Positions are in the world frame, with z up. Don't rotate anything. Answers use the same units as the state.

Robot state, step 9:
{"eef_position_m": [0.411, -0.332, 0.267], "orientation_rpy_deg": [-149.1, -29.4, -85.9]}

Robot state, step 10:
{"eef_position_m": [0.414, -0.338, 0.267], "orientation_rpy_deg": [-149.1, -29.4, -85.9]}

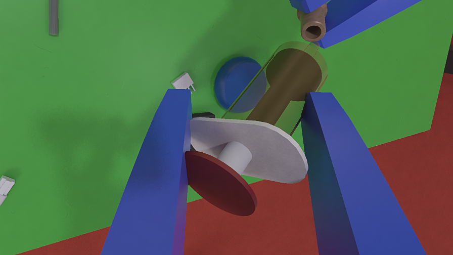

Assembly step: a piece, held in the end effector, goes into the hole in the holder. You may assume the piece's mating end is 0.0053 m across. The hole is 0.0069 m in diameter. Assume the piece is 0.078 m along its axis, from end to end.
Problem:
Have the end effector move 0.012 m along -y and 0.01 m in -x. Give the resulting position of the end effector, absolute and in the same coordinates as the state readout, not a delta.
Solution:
[0.404, -0.350, 0.267]
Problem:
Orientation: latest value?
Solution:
[-149.1, -29.4, -85.9]
